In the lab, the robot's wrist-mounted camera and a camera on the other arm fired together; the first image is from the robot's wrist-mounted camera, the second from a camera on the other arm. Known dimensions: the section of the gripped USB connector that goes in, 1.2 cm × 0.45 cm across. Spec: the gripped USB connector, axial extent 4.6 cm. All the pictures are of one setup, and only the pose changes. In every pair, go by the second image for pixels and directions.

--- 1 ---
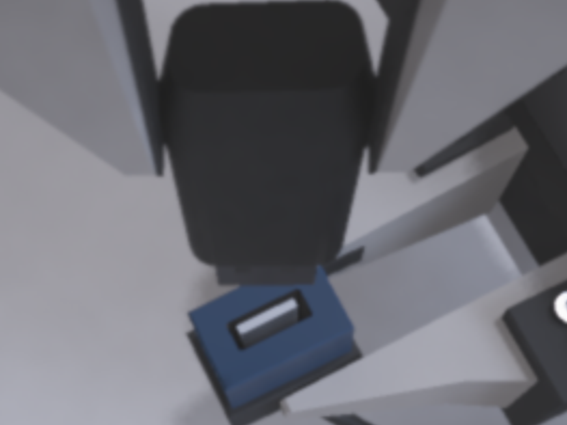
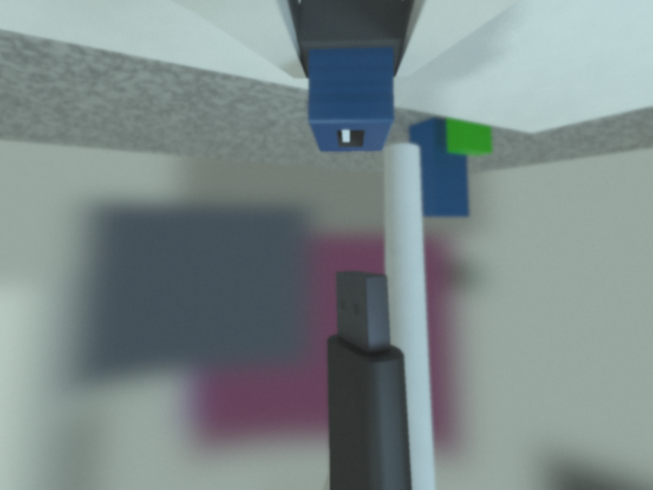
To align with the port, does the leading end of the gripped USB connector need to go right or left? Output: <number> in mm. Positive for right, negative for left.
-1.7
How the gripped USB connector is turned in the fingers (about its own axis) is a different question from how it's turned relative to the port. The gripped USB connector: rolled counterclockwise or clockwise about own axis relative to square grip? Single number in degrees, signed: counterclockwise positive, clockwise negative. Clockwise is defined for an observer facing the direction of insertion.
0
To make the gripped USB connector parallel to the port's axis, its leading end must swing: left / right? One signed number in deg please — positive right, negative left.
+2
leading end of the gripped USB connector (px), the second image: [359, 273]
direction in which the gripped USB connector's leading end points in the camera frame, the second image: [-0.02, -0.98, 0.19]

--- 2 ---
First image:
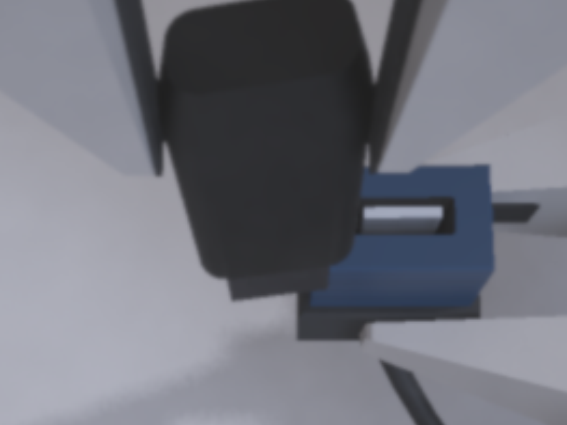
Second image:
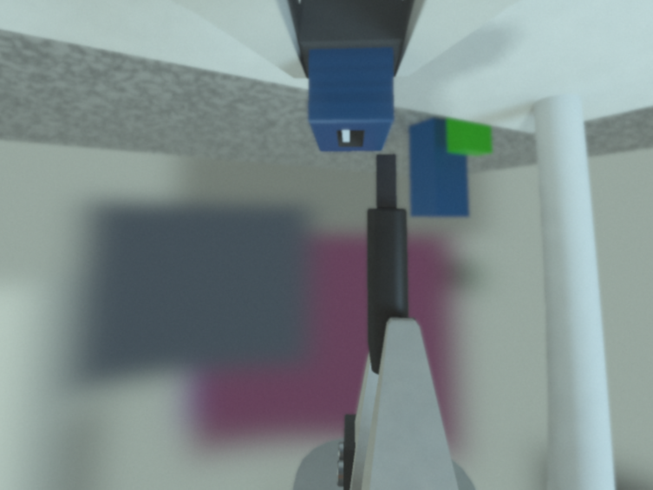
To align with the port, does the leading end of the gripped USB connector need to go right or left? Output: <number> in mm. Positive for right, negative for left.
-7.6
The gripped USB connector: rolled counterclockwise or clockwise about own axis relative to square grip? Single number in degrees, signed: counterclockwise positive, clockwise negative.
+7
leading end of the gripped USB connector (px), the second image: [386, 158]
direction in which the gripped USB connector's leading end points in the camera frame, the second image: [0.01, -0.99, 0.11]

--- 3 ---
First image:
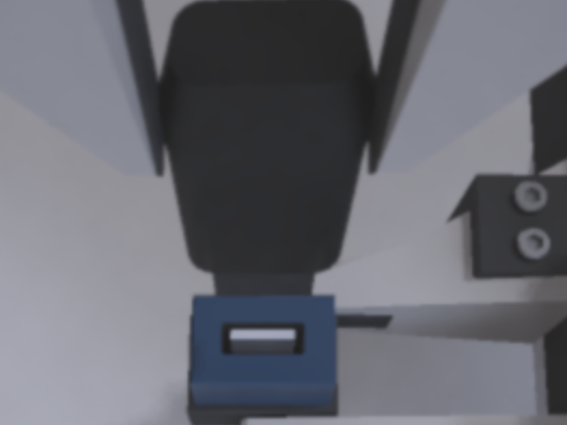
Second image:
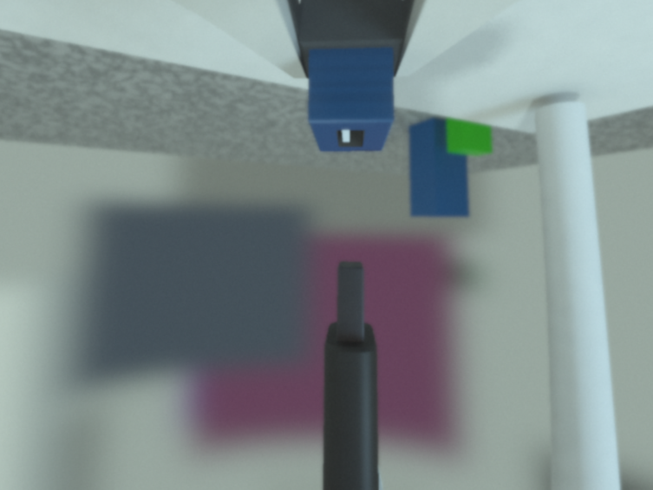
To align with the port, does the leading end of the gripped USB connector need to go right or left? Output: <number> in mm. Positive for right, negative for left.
0.0
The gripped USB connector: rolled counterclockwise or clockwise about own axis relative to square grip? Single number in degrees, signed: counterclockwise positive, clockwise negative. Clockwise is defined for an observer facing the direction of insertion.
0
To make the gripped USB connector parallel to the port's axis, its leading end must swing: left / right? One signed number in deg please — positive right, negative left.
0
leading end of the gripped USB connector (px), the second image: [350, 263]
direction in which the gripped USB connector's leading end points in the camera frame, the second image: [0.01, -0.99, 0.15]

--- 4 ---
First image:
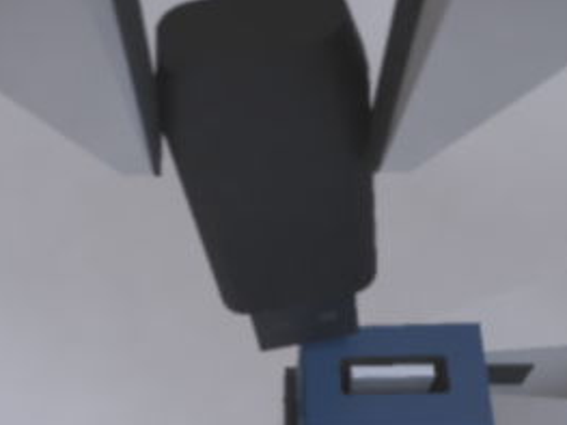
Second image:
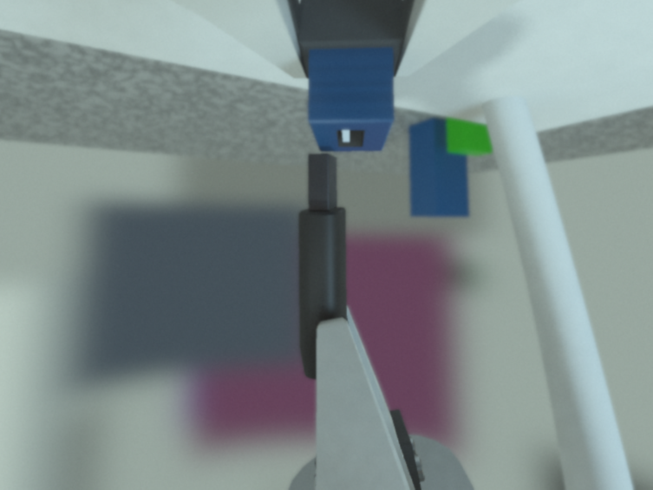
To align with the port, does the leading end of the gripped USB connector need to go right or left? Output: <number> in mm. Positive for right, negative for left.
+5.7
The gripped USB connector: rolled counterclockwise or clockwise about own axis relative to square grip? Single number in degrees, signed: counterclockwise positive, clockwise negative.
+8
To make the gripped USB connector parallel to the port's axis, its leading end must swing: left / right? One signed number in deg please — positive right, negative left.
+1
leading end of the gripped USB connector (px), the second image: [323, 155]
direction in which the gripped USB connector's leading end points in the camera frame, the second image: [-0.01, -1.00, 0.01]

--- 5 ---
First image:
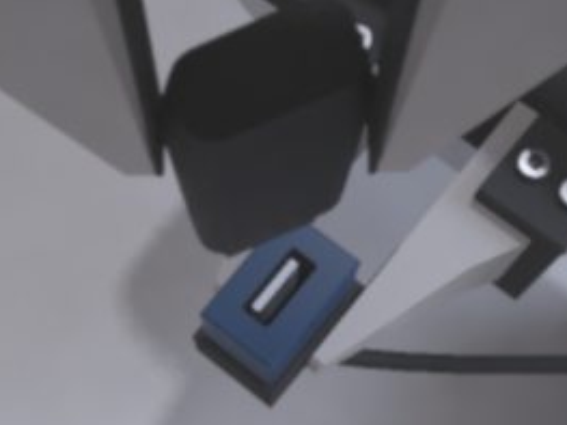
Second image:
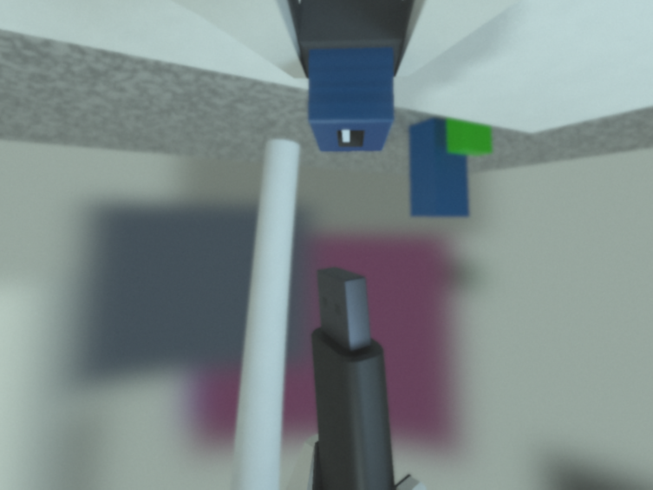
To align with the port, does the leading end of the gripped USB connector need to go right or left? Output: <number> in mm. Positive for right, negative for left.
+2.1
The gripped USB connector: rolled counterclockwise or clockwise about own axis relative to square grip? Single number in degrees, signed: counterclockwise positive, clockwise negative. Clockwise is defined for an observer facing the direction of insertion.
+23
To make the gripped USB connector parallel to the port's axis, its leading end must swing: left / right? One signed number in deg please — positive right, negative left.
+5
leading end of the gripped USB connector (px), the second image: [339, 272]
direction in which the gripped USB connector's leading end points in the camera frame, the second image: [-0.08, -1.00, 0.06]

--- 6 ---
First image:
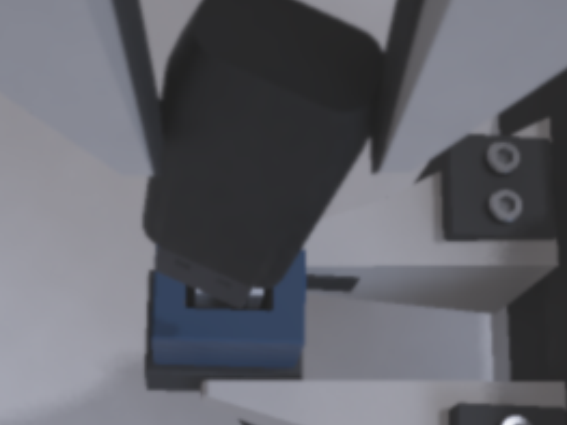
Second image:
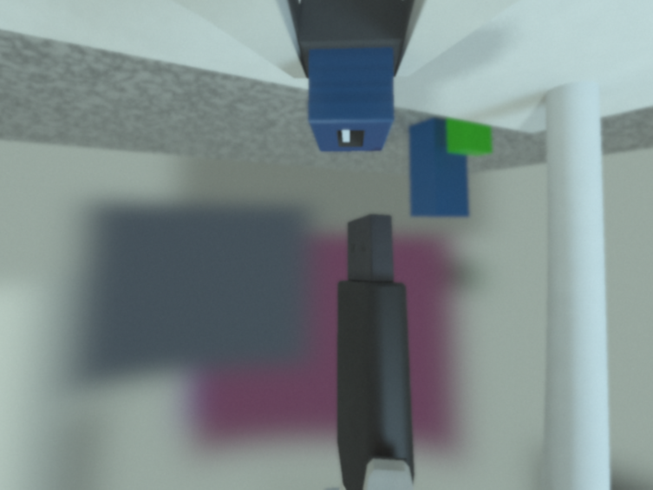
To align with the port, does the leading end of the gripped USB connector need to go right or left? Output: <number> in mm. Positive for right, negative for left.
-3.3
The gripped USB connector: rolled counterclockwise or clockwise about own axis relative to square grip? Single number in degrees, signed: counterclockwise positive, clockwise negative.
-21
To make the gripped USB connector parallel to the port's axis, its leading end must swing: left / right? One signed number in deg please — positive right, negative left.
+1
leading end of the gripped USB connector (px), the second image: [367, 218]
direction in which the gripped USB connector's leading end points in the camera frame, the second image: [0.01, -0.97, 0.26]
